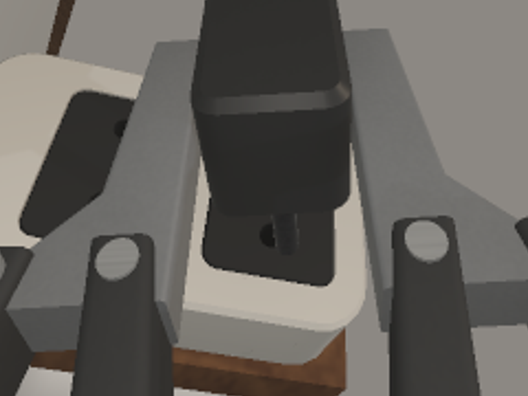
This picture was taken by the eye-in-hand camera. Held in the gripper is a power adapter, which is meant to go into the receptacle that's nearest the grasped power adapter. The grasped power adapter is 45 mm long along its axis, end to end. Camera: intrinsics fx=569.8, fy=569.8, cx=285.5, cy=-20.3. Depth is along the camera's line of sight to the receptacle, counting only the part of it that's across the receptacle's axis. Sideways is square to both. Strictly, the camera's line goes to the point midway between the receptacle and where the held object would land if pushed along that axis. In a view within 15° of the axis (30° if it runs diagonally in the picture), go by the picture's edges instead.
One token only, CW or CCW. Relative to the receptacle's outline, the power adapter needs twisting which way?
CW

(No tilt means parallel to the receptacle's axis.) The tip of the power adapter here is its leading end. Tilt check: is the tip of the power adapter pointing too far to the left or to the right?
right

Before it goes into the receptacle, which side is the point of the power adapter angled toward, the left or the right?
It's angled toward the right.

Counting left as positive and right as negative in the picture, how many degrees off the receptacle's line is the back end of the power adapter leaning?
20.1°

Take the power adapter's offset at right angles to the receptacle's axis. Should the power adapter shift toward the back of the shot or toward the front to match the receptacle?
Toward the back
